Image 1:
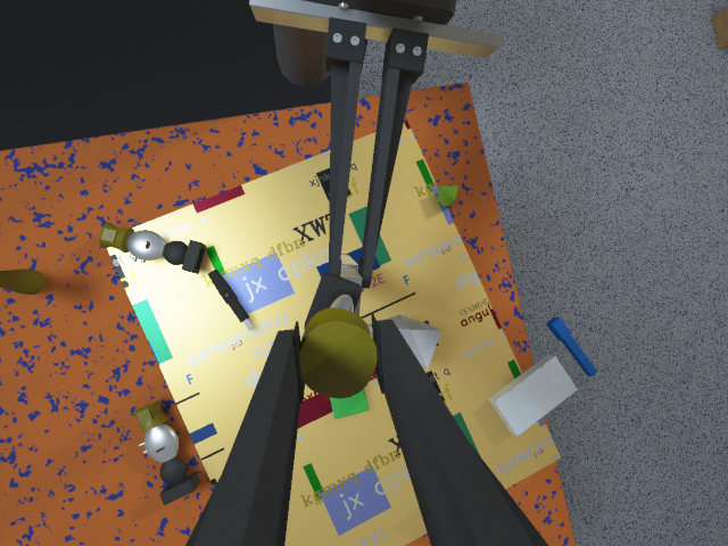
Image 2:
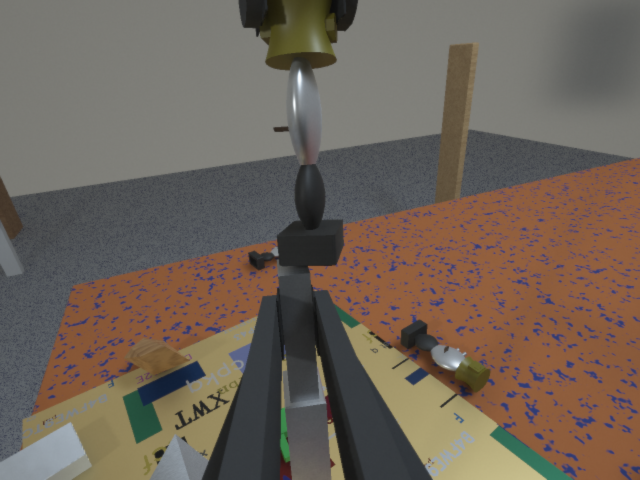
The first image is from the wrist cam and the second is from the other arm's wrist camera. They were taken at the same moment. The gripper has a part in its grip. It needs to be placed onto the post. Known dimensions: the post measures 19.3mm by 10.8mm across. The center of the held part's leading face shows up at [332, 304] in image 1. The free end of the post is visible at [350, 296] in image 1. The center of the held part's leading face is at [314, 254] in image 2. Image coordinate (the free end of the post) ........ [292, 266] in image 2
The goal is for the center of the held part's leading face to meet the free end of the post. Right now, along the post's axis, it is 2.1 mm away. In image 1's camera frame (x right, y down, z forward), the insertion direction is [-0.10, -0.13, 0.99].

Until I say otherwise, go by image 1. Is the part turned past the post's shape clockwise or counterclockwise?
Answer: clockwise
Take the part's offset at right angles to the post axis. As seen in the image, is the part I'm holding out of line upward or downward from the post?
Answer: downward
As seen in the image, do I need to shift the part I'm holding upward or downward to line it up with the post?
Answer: upward
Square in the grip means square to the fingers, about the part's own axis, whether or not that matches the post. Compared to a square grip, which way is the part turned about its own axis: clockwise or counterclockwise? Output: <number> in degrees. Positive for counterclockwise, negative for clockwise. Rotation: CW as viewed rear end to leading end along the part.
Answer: -26
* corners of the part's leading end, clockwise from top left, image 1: [323, 271], [361, 284], [341, 336], [304, 324]
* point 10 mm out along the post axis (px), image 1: [351, 299]
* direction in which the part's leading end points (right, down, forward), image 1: [-0.09, -0.14, 0.99]
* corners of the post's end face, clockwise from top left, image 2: [276, 259], [304, 257], [310, 273], [277, 276]
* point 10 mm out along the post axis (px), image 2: [290, 238]
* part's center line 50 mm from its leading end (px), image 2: [304, 111]
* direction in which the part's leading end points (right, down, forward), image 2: [0.06, 0.97, 0.25]
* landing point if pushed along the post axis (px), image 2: [314, 260]
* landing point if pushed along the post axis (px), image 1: [332, 303]
